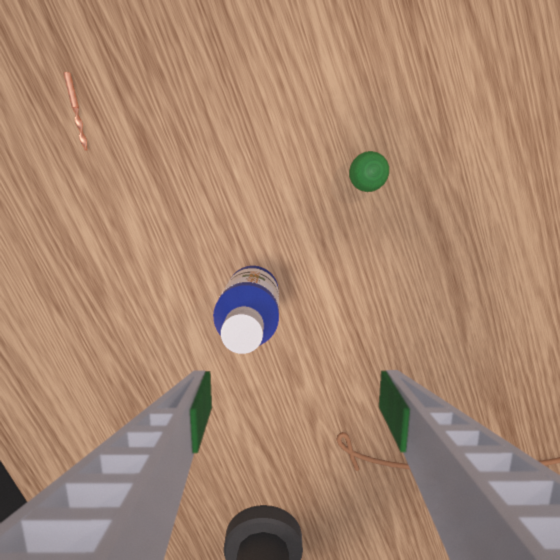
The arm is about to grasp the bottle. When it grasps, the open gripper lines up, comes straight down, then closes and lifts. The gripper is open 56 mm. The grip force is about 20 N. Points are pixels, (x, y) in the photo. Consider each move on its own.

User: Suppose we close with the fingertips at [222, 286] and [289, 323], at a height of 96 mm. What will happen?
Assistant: It slips out of the fingers as they lift.

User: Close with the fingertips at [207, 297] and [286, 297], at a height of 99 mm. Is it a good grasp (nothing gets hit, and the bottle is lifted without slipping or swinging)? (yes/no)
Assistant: no

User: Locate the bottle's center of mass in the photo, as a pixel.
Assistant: [249, 305]

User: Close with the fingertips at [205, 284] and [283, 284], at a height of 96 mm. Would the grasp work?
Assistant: No.

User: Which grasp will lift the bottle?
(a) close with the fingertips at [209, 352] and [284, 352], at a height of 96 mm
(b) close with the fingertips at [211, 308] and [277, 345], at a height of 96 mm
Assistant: (b)

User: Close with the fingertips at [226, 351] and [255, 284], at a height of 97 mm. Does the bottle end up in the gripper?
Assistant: Yes

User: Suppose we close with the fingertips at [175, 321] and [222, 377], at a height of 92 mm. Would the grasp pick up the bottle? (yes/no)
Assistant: no

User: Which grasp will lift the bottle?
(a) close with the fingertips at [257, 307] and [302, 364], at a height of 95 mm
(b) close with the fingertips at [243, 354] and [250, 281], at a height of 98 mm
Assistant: (b)

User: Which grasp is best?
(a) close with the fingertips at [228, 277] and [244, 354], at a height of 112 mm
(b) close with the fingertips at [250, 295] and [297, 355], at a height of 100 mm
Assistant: (a)
